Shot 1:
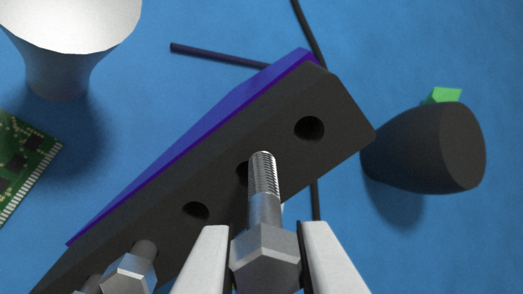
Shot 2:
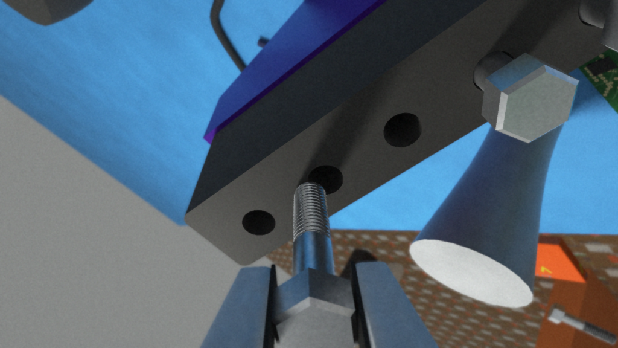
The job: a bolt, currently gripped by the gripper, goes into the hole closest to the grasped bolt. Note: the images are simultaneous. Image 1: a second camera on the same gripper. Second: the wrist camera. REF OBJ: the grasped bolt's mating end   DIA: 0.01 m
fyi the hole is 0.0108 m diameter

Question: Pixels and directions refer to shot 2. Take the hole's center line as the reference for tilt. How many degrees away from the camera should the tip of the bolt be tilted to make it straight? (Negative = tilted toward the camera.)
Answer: -7°

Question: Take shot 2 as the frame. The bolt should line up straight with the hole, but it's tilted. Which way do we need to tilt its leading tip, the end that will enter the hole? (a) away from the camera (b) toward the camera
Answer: b
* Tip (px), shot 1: (262, 162)
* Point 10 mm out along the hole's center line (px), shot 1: (248, 186)
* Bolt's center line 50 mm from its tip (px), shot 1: (266, 272)
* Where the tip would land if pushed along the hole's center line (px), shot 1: (262, 161)
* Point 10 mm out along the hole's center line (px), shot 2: (327, 200)
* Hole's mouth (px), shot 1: (249, 174)
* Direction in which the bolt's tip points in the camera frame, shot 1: [-0.02, -0.45, 0.89]

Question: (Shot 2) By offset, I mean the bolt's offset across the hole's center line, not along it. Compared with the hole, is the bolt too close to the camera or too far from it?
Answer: Too far

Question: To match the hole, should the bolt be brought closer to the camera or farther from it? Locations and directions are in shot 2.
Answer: Closer
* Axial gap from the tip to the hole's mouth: 1 mm

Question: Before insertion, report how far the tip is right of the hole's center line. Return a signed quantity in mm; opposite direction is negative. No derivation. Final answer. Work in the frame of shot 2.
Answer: -5

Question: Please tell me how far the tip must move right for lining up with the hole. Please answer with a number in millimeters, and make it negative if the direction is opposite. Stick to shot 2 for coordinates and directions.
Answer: 5
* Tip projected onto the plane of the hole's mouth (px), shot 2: (310, 193)
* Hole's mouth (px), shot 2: (325, 180)
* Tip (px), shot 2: (310, 195)
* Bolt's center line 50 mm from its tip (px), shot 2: (315, 326)

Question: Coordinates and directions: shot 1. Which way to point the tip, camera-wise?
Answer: Away from the camera.
